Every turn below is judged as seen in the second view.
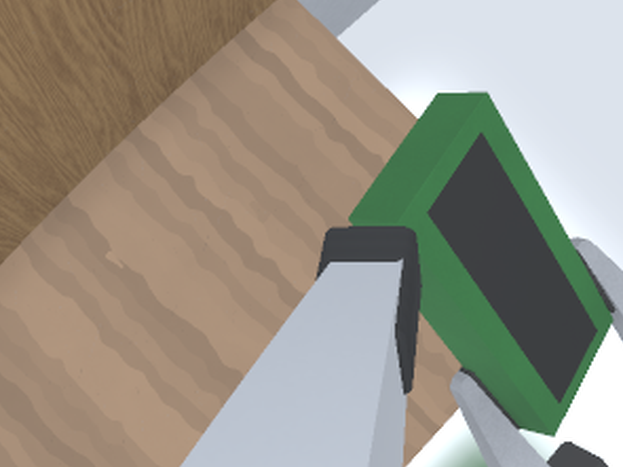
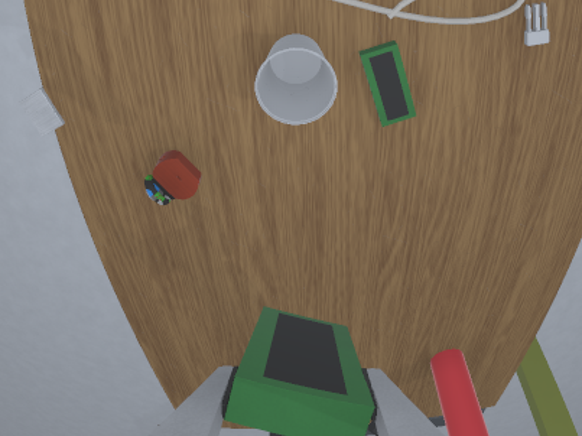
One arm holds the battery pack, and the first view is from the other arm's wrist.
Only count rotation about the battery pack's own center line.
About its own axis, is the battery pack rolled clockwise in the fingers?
Yes

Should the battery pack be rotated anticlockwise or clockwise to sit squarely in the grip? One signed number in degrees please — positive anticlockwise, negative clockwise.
13
